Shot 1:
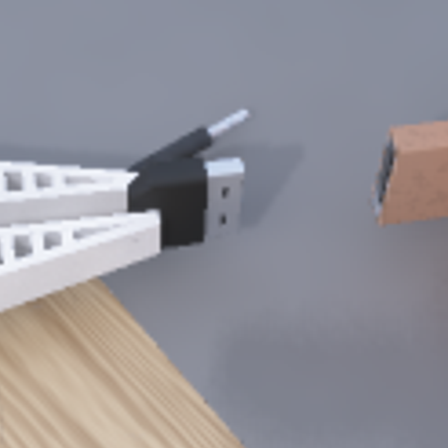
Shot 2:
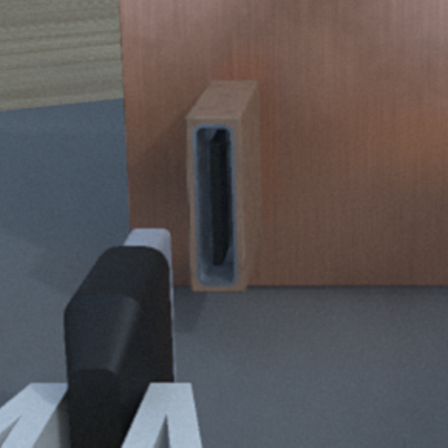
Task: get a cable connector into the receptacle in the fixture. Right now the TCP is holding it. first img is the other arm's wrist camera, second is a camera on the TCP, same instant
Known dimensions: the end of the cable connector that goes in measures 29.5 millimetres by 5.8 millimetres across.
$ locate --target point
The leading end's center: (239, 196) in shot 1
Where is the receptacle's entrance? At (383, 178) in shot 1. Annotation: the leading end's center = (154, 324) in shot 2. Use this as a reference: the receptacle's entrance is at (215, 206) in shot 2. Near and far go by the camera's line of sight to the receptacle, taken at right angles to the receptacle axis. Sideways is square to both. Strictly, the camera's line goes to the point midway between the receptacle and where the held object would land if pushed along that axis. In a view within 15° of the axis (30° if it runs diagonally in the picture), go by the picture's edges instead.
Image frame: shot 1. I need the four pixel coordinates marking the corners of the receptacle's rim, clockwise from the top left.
(389, 136), (396, 152), (377, 217), (372, 202)

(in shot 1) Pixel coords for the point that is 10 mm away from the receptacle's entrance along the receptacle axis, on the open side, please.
(351, 182)

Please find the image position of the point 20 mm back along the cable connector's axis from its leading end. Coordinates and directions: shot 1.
(173, 205)

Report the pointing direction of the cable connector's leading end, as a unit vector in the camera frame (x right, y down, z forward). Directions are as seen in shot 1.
[0.98, -0.14, 0.11]

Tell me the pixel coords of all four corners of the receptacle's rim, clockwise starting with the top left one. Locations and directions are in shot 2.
(195, 127), (230, 127), (234, 283), (201, 283)

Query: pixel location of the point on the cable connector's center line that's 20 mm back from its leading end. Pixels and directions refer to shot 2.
(123, 392)

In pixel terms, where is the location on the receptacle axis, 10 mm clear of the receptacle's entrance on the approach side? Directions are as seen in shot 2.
(207, 225)

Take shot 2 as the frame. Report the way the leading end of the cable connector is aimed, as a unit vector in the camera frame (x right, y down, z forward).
[0.00, -0.21, 0.98]

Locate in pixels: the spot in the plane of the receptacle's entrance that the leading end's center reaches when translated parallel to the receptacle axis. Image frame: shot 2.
(201, 222)

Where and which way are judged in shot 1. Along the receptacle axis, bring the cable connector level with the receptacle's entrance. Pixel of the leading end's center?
(379, 178)

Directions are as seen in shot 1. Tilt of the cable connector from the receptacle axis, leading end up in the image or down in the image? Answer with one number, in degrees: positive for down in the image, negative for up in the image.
0

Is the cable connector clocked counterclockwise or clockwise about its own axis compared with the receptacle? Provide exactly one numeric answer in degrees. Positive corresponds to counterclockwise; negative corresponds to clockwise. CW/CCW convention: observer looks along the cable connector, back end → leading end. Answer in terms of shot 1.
0

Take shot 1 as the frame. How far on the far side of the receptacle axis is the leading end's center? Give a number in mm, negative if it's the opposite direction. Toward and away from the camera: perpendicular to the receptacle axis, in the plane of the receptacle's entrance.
+4.1
